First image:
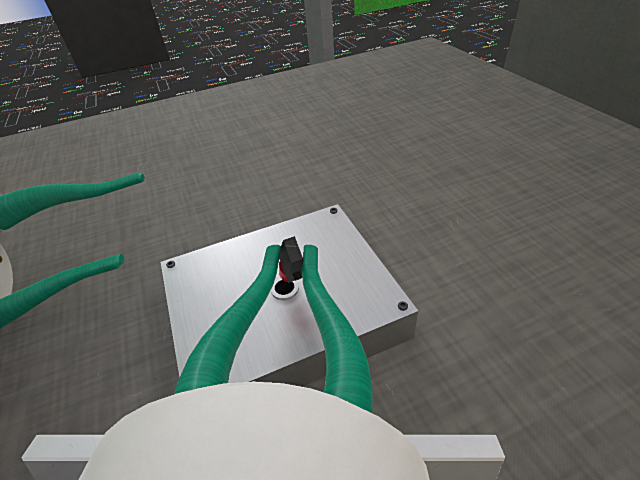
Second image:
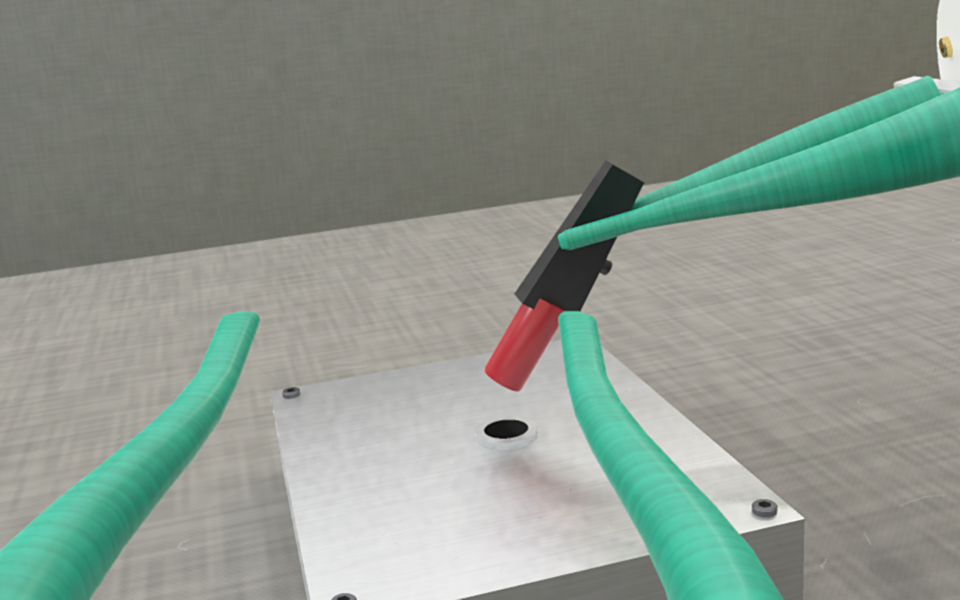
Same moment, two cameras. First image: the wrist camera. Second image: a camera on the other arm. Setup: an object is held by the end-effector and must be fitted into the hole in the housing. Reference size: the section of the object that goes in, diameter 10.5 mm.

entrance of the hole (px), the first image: [284, 286]
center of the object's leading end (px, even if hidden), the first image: [289, 272]
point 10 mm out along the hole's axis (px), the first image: [281, 274]
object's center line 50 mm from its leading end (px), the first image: [292, 253]
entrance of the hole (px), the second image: [506, 428]
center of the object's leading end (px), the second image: [502, 380]
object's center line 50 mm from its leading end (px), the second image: [608, 199]
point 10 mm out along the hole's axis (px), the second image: [502, 390]
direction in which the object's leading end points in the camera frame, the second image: [-0.49, 0.85, 0.18]
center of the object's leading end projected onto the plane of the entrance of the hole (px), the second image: [505, 422]
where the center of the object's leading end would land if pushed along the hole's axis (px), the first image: [291, 285]
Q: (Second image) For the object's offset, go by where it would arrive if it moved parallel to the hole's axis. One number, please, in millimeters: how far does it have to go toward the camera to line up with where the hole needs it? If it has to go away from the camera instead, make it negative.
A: +3.9 mm
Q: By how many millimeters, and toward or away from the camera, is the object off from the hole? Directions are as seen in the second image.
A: 3.9 mm away from the camera.
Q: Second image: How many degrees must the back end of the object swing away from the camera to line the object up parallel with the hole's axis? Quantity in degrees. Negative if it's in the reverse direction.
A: -6
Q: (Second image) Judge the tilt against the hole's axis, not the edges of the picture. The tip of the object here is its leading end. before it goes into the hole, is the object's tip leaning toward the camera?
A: yes
